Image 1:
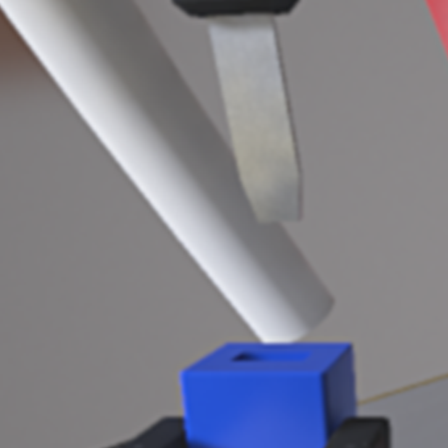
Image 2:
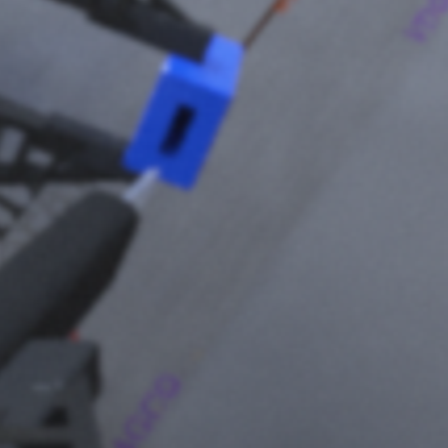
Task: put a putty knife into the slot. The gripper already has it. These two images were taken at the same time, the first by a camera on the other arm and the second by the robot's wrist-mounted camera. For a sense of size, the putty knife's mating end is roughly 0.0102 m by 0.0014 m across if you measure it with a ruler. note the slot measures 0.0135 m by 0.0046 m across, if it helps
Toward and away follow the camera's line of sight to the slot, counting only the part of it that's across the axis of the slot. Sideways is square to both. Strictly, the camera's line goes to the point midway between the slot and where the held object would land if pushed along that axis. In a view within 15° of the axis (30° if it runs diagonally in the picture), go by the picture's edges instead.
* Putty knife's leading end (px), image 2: [151, 184]
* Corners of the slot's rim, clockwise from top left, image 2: [179, 102], [198, 109], [175, 160], [156, 153]

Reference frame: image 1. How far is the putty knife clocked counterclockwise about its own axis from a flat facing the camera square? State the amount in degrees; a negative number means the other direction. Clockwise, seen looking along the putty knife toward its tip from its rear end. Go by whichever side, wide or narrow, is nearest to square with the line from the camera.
-25.0
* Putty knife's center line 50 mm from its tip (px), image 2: [67, 271]
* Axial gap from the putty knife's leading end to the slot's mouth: 25.6 mm
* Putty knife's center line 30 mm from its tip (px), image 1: [245, 42]
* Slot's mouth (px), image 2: [177, 131]
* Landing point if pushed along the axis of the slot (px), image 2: [166, 144]
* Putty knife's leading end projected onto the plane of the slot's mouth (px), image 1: [290, 358]
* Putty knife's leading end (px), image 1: [279, 221]

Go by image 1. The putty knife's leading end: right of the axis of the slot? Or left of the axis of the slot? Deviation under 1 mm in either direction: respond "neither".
Right

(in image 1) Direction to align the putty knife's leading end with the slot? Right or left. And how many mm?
Left, 3.2 mm

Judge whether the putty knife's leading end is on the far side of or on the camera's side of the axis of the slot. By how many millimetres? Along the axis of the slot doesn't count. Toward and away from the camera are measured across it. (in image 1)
Camera's side, 2.5 mm

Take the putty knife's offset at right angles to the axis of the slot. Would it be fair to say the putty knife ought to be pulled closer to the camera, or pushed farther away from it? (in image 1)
pushed
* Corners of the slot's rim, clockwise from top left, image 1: [230, 360], [242, 352], [312, 352], [303, 360]
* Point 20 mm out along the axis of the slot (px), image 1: [263, 250]

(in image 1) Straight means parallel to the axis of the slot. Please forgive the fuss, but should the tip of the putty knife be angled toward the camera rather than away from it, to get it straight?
Yes
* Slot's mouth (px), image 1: [272, 356]

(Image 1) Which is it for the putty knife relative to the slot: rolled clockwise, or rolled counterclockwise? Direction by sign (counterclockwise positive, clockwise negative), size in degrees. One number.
-0.6
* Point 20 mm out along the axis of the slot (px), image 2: [166, 161]

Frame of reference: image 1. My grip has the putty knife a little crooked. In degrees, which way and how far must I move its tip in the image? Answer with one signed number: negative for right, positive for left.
5.8°
